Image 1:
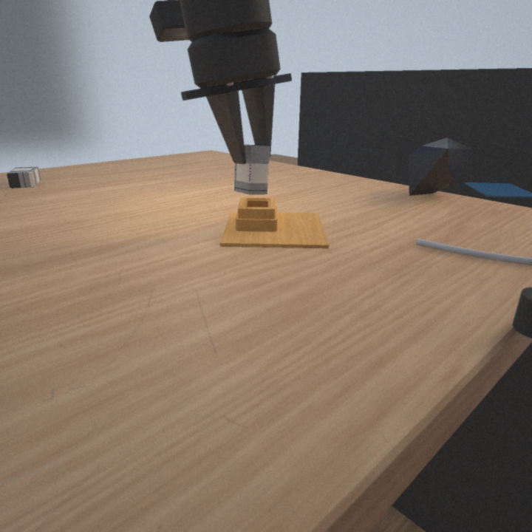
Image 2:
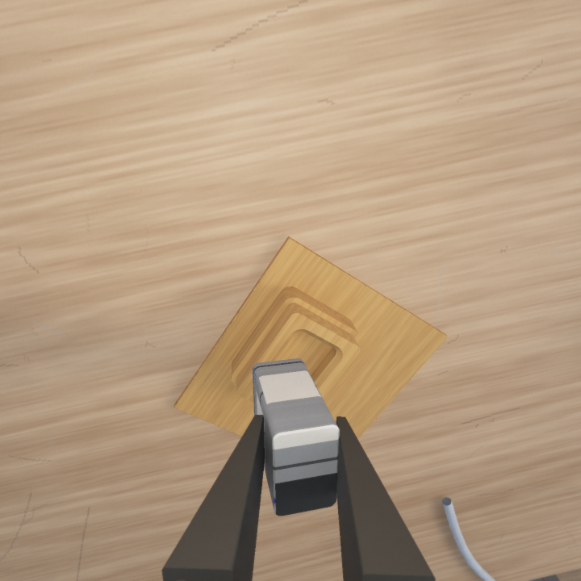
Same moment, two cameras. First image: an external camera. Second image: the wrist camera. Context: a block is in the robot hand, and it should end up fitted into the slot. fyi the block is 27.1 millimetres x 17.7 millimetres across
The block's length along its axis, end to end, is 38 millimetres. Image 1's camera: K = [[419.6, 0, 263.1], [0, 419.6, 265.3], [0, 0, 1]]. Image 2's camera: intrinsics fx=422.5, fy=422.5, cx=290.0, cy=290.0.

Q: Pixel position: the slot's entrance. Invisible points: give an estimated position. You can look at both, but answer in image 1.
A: (257, 202)

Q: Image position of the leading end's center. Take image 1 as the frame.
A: (250, 192)

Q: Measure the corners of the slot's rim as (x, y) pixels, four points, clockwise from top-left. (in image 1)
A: (247, 198), (268, 198), (268, 207), (245, 206)

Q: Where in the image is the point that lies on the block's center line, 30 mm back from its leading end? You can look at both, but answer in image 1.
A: (252, 154)

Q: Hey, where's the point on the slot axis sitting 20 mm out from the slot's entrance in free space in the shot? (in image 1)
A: (257, 178)

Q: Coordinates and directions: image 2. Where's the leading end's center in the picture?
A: (278, 394)

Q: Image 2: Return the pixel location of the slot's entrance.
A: (298, 371)

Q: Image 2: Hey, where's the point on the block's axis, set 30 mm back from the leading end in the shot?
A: (299, 453)

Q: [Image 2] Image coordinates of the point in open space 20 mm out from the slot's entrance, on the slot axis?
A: (306, 407)

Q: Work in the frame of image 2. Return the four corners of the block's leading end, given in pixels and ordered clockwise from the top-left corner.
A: (253, 363), (302, 358), (302, 423), (255, 430)

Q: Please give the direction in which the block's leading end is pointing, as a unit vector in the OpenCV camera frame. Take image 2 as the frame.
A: [-0.22, -0.32, 0.92]

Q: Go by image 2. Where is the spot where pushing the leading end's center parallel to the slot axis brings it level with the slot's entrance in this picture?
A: (276, 377)

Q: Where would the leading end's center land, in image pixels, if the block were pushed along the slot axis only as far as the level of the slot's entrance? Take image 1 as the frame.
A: (250, 204)

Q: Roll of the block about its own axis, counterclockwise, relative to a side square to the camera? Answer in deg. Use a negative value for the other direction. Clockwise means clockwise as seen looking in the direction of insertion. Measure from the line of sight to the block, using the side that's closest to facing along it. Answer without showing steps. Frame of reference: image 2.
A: -16

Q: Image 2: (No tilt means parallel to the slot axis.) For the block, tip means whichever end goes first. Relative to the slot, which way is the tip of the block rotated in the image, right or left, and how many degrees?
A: Left, 7 degrees

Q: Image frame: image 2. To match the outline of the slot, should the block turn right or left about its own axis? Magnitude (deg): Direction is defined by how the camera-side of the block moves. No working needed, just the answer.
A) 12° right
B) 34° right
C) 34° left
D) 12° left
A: B

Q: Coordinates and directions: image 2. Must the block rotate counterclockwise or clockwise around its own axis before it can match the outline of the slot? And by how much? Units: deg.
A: Clockwise, 34°

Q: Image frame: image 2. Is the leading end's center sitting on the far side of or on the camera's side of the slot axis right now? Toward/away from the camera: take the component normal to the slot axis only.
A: Far side

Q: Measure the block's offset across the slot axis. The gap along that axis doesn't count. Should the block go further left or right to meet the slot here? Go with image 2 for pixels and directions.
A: right

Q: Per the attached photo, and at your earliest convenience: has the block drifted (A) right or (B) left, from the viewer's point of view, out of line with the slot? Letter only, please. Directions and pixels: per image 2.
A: B

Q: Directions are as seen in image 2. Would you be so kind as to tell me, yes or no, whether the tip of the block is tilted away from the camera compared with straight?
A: Yes

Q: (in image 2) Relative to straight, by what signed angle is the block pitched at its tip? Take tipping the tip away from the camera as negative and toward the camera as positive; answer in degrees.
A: -4°

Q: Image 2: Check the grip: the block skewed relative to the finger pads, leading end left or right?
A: Left

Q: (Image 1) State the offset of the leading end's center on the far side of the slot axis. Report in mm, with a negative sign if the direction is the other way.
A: -6.1

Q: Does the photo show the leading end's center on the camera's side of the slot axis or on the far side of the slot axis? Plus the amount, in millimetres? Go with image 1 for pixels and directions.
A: Camera's side, 6.1 mm
